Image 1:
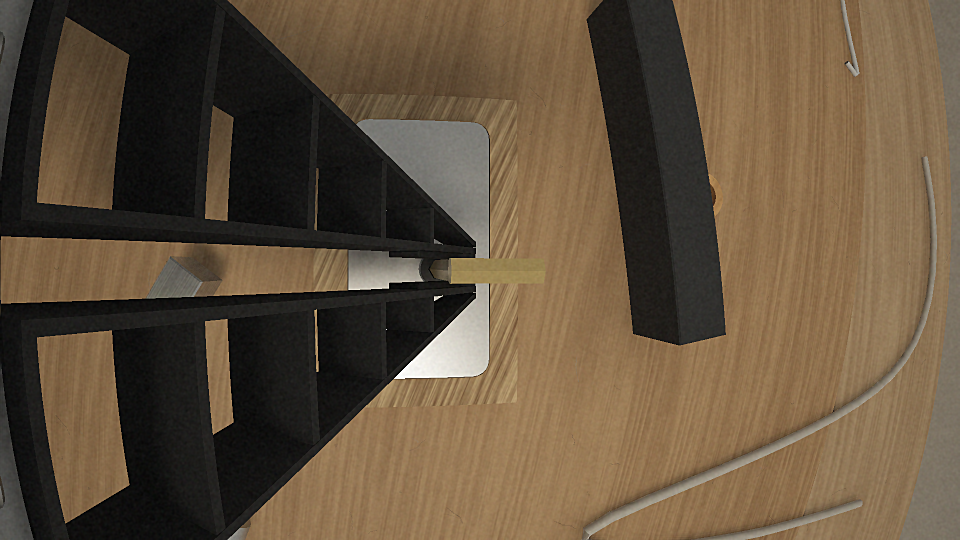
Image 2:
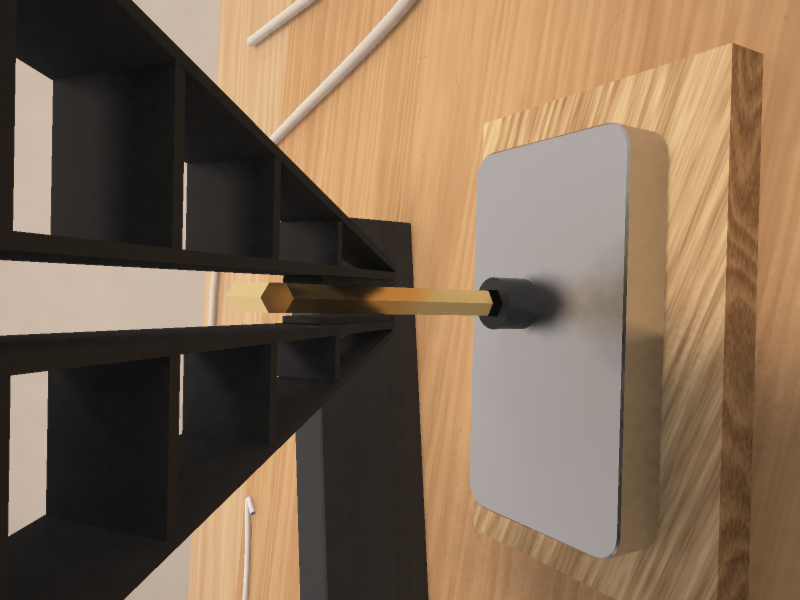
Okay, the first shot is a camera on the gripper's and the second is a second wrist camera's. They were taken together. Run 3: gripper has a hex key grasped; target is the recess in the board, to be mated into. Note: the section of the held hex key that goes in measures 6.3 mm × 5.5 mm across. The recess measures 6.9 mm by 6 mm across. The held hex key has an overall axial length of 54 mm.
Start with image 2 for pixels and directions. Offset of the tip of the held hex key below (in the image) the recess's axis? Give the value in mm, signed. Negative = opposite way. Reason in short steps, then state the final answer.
Tip at (485, 303), recess at (492, 303)
Gap along the axis ≈ 2.3 mm
Pushed straight in, it lands at (492, 303)
Its miss has a component of 0.0 px down in the image
Scale that way ≈ 4.42 px/mm
Offset = 0.0 / 4.42 = 0.0 mm
=> 0.0
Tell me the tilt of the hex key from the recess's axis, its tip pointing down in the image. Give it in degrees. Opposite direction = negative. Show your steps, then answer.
Tip at (485, 303)
50 mm back along its center line: (273, 297)
If it were straight, that would be at (272, 299)
The difference has a component of 2.0 px up in the image
At about 5.4 px/mm, that's 2.0 / 5.4 = 0.4 mm
Its tail end leans asin(0.4 / 50) = 0° that way
=> 0
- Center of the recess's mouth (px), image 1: (438, 269)
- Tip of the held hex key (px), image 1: (439, 269)
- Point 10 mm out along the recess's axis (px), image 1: (442, 269)
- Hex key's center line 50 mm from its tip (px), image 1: (463, 270)
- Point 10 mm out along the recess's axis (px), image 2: (456, 302)
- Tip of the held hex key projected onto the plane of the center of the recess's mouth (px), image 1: (438, 269)
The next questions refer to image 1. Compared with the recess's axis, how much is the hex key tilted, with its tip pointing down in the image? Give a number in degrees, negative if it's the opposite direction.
0
